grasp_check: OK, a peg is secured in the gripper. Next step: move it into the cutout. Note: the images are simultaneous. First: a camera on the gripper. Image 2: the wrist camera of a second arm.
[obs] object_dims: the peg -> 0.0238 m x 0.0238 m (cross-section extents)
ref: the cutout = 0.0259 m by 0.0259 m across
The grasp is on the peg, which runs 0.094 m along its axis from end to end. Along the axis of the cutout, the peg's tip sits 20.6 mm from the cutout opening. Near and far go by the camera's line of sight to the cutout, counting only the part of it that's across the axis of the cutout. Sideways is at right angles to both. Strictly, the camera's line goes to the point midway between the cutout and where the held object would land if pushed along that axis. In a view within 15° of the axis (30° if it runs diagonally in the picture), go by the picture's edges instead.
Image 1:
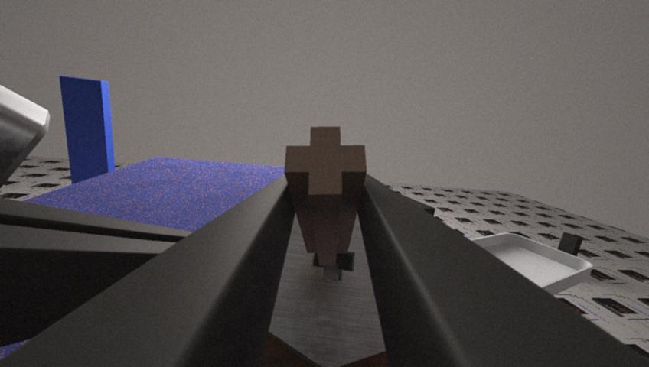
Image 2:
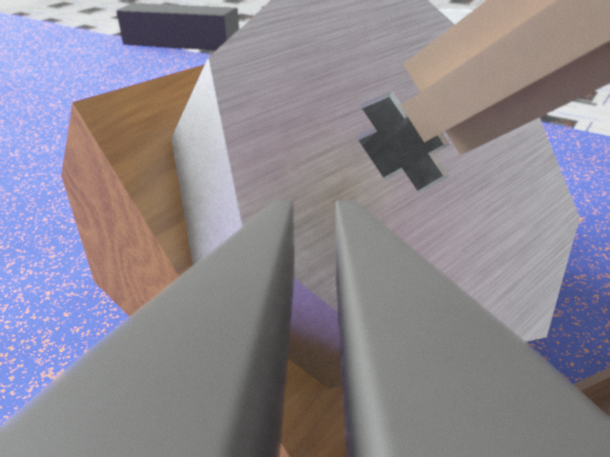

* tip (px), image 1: (327, 245)
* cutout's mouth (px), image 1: (333, 259)
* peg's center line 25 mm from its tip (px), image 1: (327, 232)
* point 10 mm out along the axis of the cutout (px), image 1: (334, 253)
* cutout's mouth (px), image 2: (405, 140)
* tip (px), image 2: (443, 101)
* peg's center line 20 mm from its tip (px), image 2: (513, 58)
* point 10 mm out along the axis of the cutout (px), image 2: (428, 120)
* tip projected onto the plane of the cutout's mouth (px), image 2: (392, 146)
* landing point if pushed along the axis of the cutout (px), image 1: (325, 258)
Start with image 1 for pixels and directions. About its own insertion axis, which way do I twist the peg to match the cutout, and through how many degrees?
Clockwise, through 6 degrees.
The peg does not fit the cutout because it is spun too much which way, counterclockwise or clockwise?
counterclockwise
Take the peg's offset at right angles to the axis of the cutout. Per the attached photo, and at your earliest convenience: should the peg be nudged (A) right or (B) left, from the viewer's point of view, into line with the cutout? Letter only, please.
A
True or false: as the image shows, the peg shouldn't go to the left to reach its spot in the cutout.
True
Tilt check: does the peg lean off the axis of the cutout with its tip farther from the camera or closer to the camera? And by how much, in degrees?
8° farther
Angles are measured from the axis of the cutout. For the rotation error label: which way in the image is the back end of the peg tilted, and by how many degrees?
Left, 2°
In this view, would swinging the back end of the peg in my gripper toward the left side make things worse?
Yes
